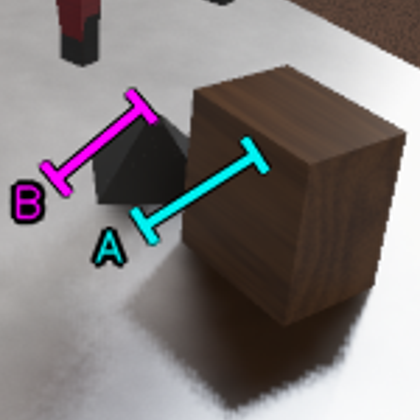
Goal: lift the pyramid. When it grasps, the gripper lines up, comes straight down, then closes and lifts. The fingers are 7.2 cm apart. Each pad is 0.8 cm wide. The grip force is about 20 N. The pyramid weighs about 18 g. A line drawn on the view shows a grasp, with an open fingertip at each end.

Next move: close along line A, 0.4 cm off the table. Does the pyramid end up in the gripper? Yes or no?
No
